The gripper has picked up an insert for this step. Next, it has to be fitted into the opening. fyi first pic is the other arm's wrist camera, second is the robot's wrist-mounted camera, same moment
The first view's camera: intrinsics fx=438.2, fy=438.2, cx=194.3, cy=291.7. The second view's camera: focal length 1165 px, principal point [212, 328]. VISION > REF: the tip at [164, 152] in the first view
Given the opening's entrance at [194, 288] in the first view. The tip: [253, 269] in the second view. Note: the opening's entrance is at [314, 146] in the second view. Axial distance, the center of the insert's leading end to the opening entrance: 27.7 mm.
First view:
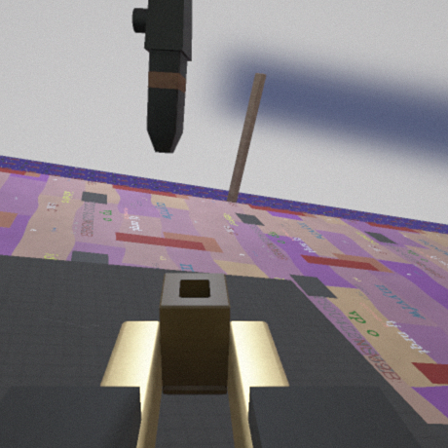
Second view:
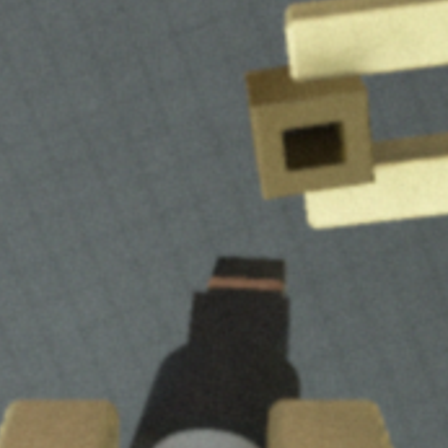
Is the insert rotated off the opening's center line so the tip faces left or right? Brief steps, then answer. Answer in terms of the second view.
Tip at [253, 269]
30 mm back along its center line: [233, 360]
If it were straight, that would be at [268, 374]
The difference has a component of 30.8 px left
At about 8.96 px/mm, that's 30.8 / 8.96 = 3.4 mm
Its rear end leans asin(3.4 / 30) = 7° that way, so its tip points right
Answer: Right

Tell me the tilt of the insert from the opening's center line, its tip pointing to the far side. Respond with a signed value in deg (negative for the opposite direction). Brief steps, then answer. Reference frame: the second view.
Tip at [253, 269]
30 mm back along its center line: [233, 360]
If it were straight, that would be at [268, 374]
The difference has a component of 20.3 px to the near side
At about 7.94 px/mm, that's 20.3 / 7.94 = 2.6 mm
Its rear end leans asin(2.6 / 30) = 5° that way, so its tip points to the far side
Answer: 5

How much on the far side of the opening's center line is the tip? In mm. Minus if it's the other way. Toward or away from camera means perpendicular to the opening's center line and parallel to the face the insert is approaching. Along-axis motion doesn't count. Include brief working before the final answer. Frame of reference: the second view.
The second view: tip at [253, 269], opening at [314, 146]
The first view: tip at [164, 152], opening at [194, 288]
Let g be the gap along the axis, d the offset away from the second view's camera, and s the offset to the right in the second view
s ≈ -12.5 mm
In the second view it looks 12.6 mm out along the axis: 0.31 g + 0.94 d + 0.1 s = 12.6
In the first view it looks 30.1 mm out along the axis: 0.9 g - 0.04 d - 0.43 s = 30.1
Solving: g = 27.7 mm, d = 5.6 mm
Answer: 5.6

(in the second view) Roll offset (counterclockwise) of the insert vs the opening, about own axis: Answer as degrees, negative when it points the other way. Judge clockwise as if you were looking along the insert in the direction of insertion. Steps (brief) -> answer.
Across its tip, its midline runs from [236, 268] to [270, 269]
Matched to the opening, that would run from [236, 270] to [270, 267]
So it's rolled about 9° clockwise
Answer: -9

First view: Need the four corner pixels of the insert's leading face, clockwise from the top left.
[154, 152], [159, 152], [173, 153], [169, 153]

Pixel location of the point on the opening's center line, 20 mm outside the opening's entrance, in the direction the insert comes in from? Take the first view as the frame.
[194, 200]

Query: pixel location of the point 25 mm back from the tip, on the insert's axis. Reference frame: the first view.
[170, 24]

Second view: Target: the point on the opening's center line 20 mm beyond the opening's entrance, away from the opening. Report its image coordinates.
[329, 190]

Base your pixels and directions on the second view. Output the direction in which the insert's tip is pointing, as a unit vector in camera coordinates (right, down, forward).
[0.11, -0.39, 0.92]

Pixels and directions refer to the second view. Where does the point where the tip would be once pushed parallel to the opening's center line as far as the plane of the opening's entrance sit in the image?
[243, 199]

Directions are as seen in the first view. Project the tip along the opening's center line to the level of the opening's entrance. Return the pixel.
[167, 267]

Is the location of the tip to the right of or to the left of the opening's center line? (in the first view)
Left

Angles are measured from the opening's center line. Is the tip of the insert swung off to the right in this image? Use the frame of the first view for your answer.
No.

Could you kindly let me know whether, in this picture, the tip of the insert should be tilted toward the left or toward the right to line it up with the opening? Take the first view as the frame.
The tip should be tilted toward the right.

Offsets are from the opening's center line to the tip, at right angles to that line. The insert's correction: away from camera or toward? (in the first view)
Toward the camera.

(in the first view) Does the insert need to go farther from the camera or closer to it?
Closer to the camera, by 12.2 mm.
